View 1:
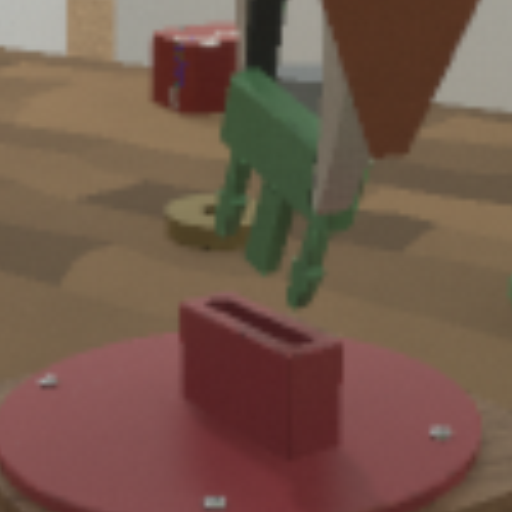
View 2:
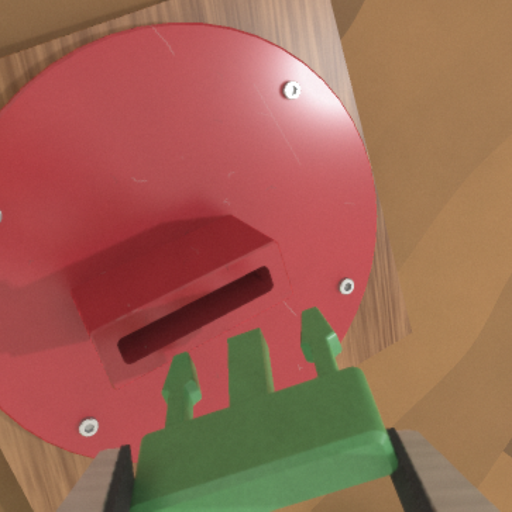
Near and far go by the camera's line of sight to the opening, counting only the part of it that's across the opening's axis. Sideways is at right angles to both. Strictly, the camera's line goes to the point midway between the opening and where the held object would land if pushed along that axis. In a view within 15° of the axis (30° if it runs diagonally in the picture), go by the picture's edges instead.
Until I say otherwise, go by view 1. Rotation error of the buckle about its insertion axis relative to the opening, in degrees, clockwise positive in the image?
-4
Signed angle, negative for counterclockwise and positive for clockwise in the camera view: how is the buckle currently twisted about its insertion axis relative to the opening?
-4°
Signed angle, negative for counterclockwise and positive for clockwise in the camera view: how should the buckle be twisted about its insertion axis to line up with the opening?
4°
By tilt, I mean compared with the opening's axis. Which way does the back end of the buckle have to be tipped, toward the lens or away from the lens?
Away from the lens
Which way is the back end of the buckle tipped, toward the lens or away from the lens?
Toward the lens
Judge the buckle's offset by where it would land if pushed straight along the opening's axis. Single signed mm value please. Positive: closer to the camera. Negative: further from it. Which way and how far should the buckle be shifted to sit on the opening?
6.5
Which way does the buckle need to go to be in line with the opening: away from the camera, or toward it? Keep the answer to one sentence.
It needs to go toward the camera.
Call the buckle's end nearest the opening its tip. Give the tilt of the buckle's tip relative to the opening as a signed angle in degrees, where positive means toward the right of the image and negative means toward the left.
-12°
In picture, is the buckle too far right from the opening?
Yes
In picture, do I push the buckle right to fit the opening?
No
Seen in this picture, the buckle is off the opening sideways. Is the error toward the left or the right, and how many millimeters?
Toward the right, 0.8 mm
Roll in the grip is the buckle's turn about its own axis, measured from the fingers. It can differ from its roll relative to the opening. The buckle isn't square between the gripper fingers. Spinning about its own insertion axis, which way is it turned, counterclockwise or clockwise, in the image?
counterclockwise
